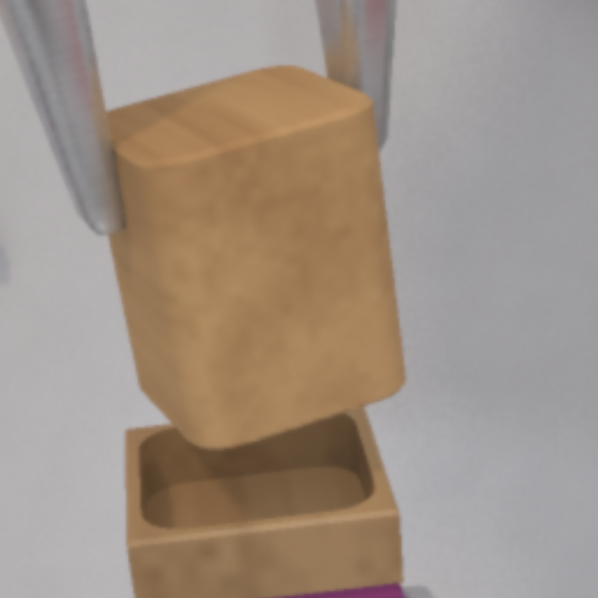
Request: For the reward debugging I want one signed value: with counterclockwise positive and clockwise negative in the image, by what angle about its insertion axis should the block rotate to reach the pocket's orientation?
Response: -17.2°

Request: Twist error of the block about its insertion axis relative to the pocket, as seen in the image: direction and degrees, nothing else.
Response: counterclockwise 17.2°

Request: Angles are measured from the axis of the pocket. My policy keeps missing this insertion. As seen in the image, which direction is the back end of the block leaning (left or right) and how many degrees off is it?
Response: Left, 3.6 degrees

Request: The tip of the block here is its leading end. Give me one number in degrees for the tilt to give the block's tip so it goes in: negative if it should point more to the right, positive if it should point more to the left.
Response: +3.6°

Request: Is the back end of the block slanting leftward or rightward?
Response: It slants leftward.

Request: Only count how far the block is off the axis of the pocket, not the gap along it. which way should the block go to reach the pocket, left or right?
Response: left
